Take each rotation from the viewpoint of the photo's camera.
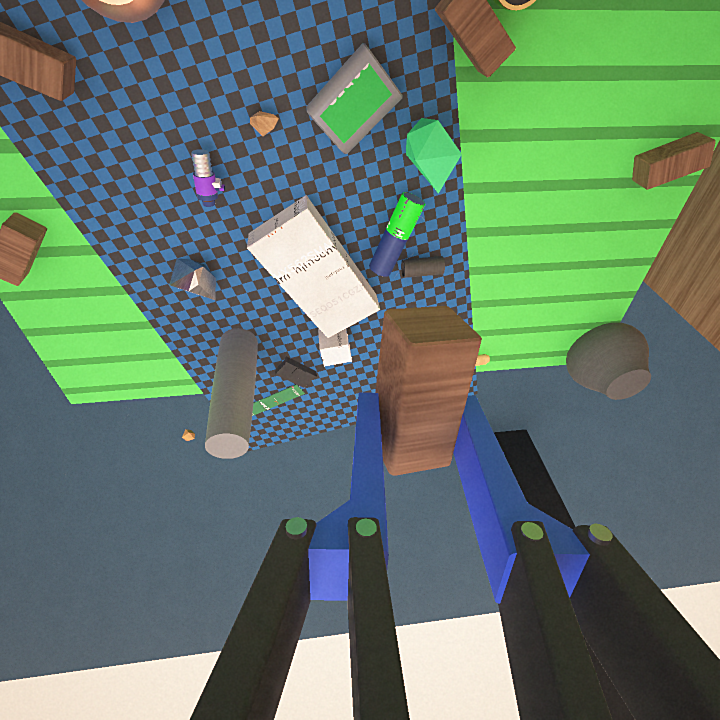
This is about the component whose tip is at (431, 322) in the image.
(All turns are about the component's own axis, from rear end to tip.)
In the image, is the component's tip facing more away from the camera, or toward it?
Toward
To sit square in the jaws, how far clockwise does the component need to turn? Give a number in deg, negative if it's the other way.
17
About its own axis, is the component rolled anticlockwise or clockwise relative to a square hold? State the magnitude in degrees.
Anticlockwise, 17 deg
